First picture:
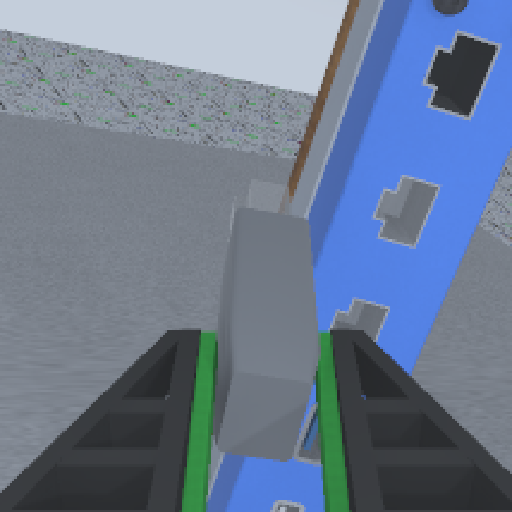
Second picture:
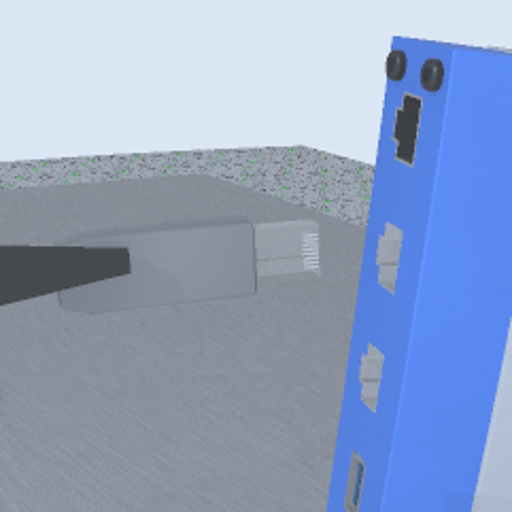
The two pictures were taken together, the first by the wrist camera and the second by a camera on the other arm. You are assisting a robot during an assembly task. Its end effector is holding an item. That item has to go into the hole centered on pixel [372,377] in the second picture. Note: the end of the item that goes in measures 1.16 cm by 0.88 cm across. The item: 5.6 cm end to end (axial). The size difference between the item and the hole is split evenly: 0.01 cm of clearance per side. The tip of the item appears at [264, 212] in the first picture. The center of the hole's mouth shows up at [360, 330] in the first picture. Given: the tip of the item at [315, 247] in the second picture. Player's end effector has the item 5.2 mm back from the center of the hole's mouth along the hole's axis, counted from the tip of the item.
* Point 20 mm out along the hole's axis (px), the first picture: [377, 383]
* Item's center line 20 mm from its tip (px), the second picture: [226, 256]
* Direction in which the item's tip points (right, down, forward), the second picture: [0.95, -0.12, 0.29]
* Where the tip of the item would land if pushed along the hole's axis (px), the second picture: [337, 248]
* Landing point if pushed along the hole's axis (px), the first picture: [262, 202]

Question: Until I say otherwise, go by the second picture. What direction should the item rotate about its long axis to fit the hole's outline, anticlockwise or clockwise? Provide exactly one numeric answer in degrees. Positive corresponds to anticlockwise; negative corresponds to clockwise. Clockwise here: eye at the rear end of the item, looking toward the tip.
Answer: -6

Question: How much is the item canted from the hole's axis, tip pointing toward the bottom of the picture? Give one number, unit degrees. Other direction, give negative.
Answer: -6

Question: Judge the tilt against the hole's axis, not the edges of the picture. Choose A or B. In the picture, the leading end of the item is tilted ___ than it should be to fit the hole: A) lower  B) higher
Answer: B

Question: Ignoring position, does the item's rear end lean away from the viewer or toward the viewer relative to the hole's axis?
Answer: Away

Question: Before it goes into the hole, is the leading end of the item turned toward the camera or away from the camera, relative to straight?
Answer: toward

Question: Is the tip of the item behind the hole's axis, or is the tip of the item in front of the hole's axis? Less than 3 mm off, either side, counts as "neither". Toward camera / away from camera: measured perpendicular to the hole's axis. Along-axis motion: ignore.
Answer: Behind

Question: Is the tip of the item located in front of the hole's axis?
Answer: No

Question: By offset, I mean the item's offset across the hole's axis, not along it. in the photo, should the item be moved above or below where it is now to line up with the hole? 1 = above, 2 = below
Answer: 2
